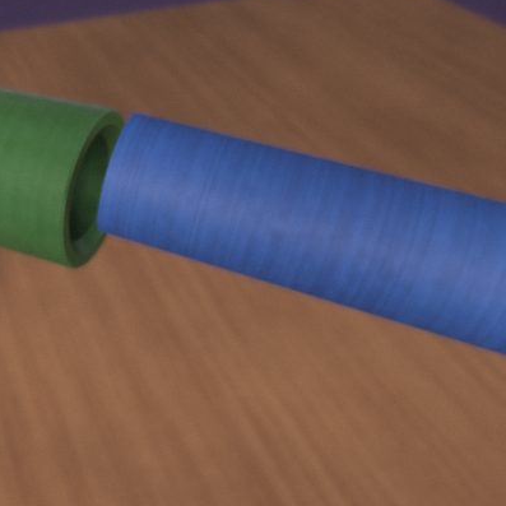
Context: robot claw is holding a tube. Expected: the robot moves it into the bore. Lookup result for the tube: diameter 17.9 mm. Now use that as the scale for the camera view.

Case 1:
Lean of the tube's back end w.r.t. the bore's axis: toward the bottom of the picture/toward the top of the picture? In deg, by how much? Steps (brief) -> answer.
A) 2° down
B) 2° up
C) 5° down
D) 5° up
Tip at [119, 172]
30 mm back along its center line: [339, 233]
If it were straight, that would be at [343, 223]
The difference has a component of 10.5 px toward the bottom of the picture
At about 7.82 px/mm, that's 10.5 / 7.82 = 1.3 mm
Its back end leans asin(1.3 / 30) = 2° that way, so its tip points toward the top of the picture
=> A
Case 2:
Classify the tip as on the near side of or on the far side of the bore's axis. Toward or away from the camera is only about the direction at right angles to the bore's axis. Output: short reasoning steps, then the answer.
Tip at [119, 172], bore at [97, 190]
Gap along the axis ≈ 6.5 mm
Pushed straight in, it lands at [78, 163]
Its miss has a component of 25.4 px to the near side
Scale that way ≈ 2.2 px/mm
Offset = 25.4 / 2.2 = 11.5 mm
=> Near side
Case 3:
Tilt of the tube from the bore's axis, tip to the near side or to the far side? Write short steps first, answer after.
If it were straight, the tube would be seen about 72° from end-on
It's seen about 80° from end-on
Its back end leans 80 - 72 = 8° to the far side, so its tip points to the near side
=> Near side
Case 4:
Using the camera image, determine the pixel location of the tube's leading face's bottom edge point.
[101, 231]
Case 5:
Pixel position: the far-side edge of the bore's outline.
[114, 193]
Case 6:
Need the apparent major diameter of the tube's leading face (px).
124
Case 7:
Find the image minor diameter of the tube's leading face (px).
23
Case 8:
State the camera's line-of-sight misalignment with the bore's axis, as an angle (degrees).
71
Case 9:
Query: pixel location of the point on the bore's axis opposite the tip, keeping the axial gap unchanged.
[135, 199]
